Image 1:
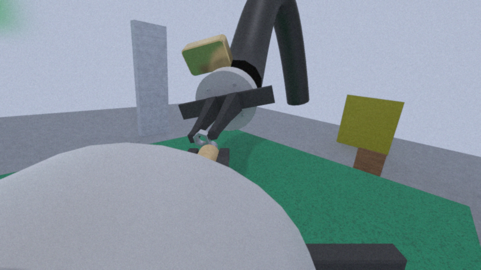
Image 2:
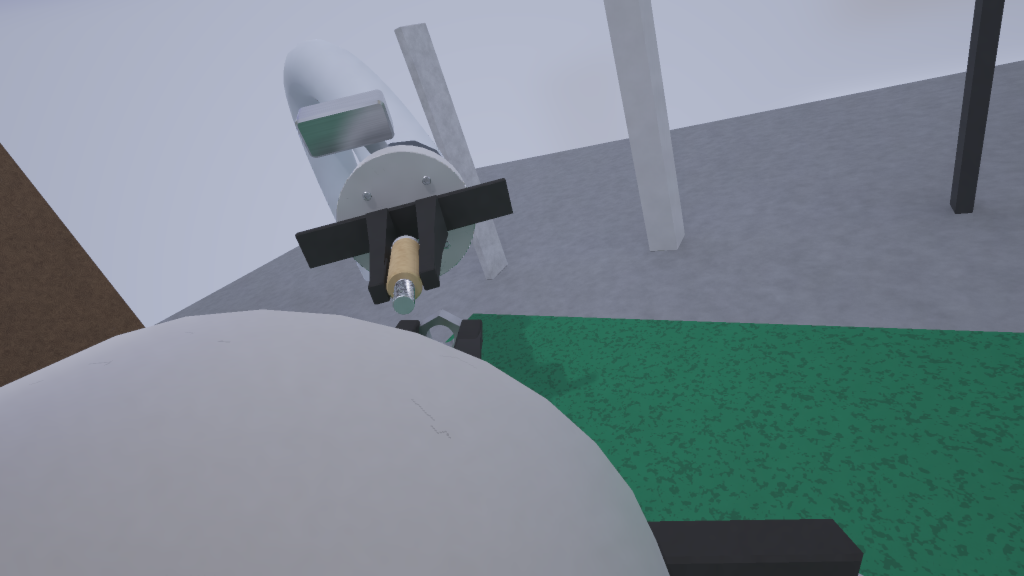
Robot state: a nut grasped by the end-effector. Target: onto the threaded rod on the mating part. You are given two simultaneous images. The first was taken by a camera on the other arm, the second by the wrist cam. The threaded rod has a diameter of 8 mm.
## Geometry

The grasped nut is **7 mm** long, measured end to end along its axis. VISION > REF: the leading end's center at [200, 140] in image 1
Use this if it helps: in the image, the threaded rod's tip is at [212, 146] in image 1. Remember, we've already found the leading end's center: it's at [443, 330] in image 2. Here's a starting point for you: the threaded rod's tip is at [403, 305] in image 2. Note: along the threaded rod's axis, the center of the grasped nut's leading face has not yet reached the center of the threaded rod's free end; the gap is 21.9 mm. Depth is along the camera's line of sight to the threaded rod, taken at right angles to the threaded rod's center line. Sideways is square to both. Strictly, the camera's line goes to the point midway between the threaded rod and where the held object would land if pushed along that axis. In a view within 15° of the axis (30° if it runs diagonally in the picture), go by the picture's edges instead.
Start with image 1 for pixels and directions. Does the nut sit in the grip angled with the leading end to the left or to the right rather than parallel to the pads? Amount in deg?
Hard to tell from this view: probably between 14.0° left and 18.0° right. A closer look or another angle would help.

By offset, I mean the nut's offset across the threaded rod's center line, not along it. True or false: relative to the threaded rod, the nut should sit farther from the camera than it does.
False

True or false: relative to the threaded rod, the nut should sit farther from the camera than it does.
False

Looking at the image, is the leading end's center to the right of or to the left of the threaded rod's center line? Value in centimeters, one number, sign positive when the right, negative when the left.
-1.02

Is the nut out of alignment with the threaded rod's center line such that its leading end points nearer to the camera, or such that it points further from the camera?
further
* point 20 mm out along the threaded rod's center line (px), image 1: [215, 138]
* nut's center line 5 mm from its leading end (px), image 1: [202, 137]
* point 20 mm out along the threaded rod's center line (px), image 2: [402, 332]
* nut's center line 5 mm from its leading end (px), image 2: [441, 336]
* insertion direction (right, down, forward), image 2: [-0.20, -0.41, 0.89]
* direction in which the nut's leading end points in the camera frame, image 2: [-0.01, -0.28, 0.96]
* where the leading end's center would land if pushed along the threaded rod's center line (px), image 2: [440, 301]
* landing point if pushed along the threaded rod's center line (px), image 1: [195, 149]
